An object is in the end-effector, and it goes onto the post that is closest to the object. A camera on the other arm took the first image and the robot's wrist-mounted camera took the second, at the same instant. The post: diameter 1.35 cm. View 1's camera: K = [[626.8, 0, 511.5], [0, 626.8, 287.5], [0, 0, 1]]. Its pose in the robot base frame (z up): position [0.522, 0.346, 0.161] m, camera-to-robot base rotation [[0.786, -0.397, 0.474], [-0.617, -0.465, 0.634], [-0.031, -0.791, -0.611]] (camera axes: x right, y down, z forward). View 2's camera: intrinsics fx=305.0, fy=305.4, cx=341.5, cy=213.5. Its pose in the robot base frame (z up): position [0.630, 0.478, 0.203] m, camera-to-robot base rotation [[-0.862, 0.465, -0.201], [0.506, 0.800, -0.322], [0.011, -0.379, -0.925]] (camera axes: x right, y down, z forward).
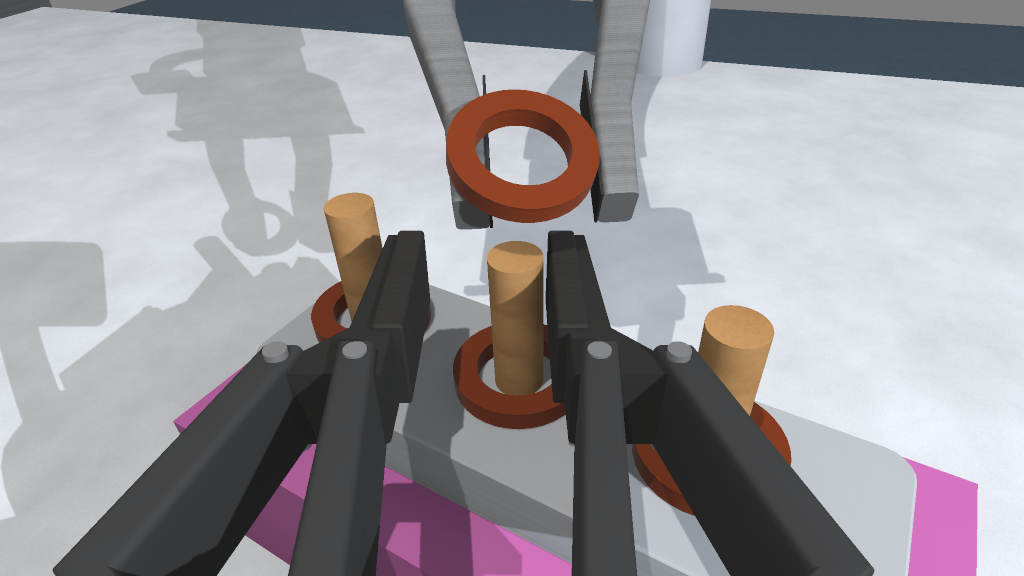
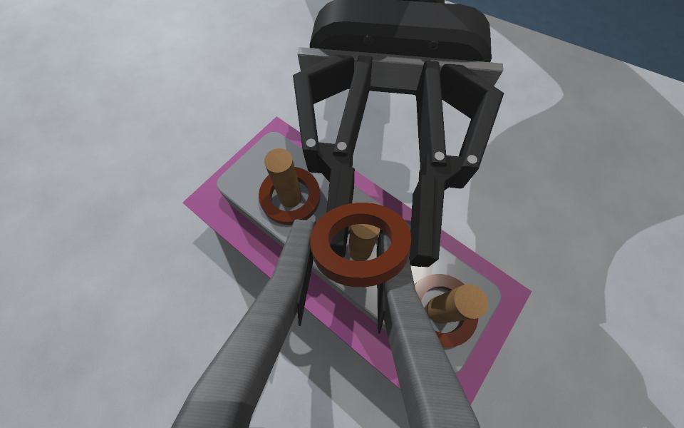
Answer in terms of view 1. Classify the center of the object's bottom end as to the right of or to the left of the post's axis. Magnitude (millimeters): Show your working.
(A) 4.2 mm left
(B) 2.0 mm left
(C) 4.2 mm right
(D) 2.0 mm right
Leading end at (520, 161), post at (515, 256)
Gap along the axis ≈ 17.0 mm
Pushed straight on, it lands at (522, 222)
Its miss has a component of 8.3 px to the right
Scale that way ≈ 4.05 px/mm
Offset = 8.3 / 4.05 = 2.0 mm
Answer: D
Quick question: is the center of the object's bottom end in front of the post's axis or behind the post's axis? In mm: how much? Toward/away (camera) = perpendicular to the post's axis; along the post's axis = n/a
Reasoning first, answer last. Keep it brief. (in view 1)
View 1: leading end at (520, 161), post at (515, 256)
View 2: leading end at (360, 246), post at (366, 224)
Let g be the gap along the axis, d the offset away from view 1's camera, and s the offset to the right in view 1
s ≈ 2.1 mm
In view 1 it looks 22.7 mm out along the axis: 0.82 g + 0.57 d = 22.7
In view 2 it looks -8.3 mm out along the axis: 0.36 g - 0.93 d - 0.12 s = -8.3
Solving: g = 17.1 mm, d = 15.3 mm
Answer: 15.3 mm behind
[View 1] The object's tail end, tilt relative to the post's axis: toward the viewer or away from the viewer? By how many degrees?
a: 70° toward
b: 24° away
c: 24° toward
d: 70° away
c
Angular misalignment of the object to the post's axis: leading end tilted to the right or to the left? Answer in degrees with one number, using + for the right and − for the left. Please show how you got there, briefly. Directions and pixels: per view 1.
Leading end at (520, 161)
10 mm back along its center line: (526, 132)
If it were straight, that would be at (519, 122)
The difference has a component of 6.3 px to the right
At about 4.38 px/mm, that's 6.3 / 4.38 = 1.4 mm
Its tail end leans asin(1.4 / 10) = 8° that way, so its leading end points to the left
Answer: -8
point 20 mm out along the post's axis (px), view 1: (512, 181)
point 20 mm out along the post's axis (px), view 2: (370, 206)
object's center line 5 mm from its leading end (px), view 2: (360, 236)
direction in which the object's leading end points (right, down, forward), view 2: [0.08, 0.73, 0.68]
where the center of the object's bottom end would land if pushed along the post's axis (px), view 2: (357, 257)
